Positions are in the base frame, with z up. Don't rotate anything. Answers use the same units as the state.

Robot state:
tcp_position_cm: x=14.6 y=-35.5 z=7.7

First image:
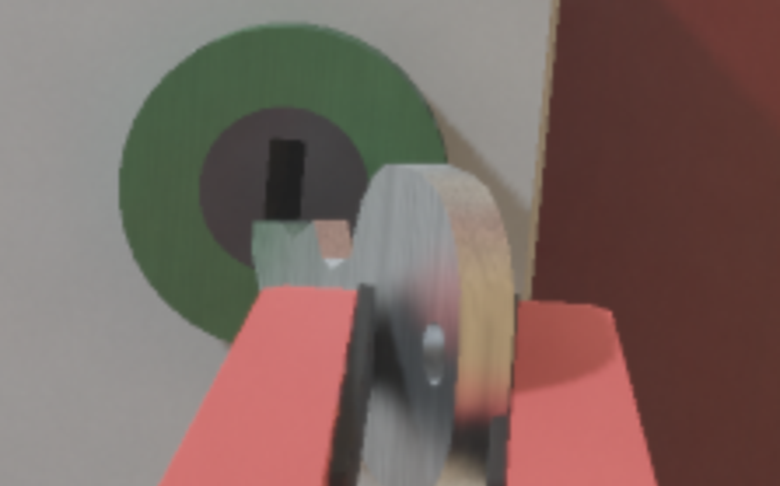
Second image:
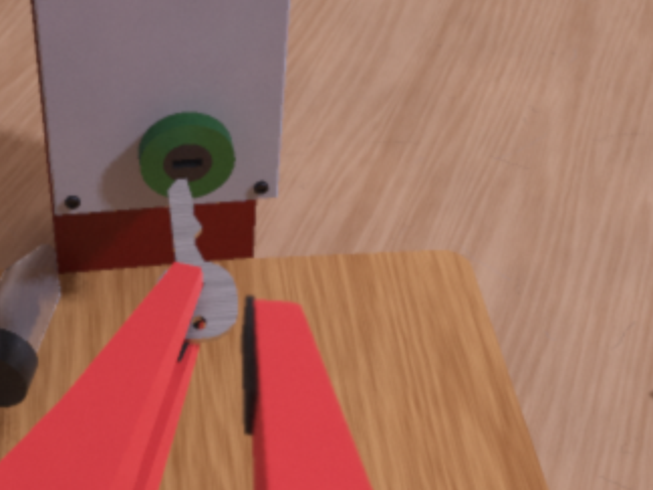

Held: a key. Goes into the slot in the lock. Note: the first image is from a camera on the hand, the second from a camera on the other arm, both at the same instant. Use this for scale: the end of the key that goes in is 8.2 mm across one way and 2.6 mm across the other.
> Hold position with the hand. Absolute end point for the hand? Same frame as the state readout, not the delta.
x=14.6 y=-35.5 z=7.7
